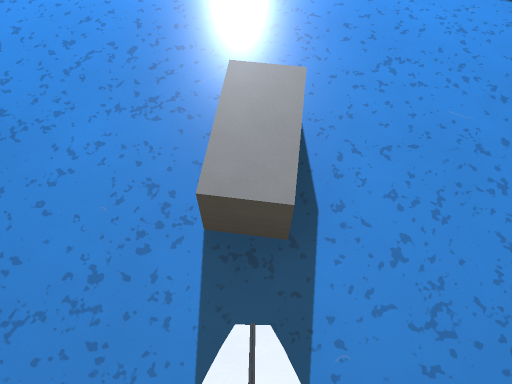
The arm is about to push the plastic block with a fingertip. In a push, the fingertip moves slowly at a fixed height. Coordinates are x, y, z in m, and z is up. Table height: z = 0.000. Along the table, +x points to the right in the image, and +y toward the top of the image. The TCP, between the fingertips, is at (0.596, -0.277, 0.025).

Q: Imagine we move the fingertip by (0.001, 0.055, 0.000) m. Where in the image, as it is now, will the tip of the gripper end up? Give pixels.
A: (256, 195)

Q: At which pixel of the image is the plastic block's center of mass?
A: (257, 145)

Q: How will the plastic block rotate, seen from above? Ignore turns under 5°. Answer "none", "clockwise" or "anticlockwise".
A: none
